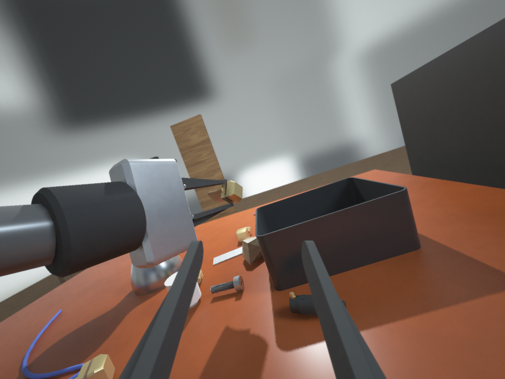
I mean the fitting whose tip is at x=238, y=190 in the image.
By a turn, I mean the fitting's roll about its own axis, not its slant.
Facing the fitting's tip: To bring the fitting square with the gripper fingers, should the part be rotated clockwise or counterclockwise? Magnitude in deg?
30° counterclockwise
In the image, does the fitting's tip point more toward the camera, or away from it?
Toward
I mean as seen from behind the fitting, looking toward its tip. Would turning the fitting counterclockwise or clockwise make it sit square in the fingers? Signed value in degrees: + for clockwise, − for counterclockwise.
30
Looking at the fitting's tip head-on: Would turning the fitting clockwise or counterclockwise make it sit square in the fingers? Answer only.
Counterclockwise
